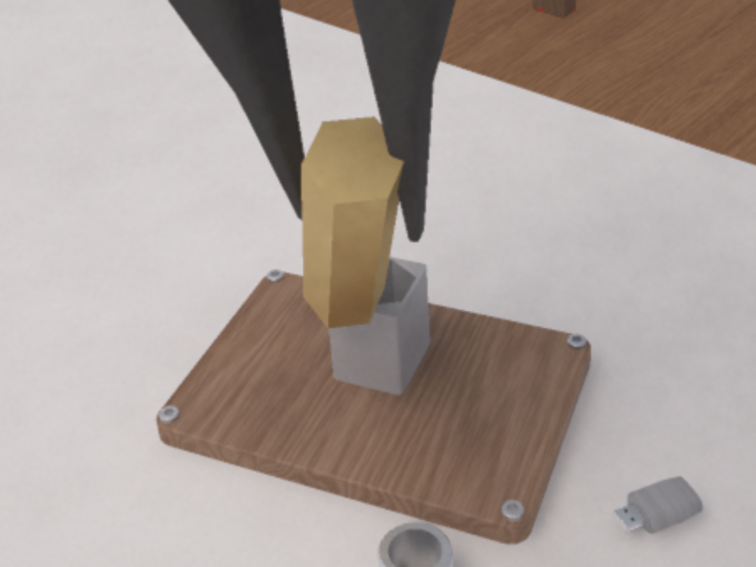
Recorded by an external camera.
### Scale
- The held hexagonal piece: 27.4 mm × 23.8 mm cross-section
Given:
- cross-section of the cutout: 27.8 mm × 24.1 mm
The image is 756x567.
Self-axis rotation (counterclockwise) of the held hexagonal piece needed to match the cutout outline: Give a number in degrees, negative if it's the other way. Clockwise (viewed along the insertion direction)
0

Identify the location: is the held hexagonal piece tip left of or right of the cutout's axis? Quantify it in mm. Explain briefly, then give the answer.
Bottom at (344, 292), cutout at (377, 282)
Gap along the axis ≈ 7.8 mm
Pushed straight in, it lands at (345, 310)
Its miss has a component of 33.6 px left
Scale that way ≈ 2.91 px/mm
Offset = 33.6 / 2.91 = 11.5 mm
Final answer: Left, 11.5 mm

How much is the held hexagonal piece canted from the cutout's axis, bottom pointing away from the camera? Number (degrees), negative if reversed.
32

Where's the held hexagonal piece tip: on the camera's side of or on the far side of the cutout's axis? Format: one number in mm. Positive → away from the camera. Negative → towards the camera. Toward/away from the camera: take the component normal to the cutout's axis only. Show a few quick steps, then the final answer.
Bottom at (344, 292), cutout at (377, 282)
Gap along the axis ≈ 7.8 mm
Pushed straight in, it lands at (345, 310)
Its miss has a component of 25.2 px towards the camera
Scale that way ≈ 1.83 px/mm
Offset = 25.2 / 1.83 = 13.8 mm
Final answer: -13.8
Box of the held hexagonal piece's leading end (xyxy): [305, 257, 382, 327]
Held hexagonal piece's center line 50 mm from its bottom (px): (348, 234)
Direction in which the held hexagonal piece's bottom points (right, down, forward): [-0.04, 0.47, 0.88]
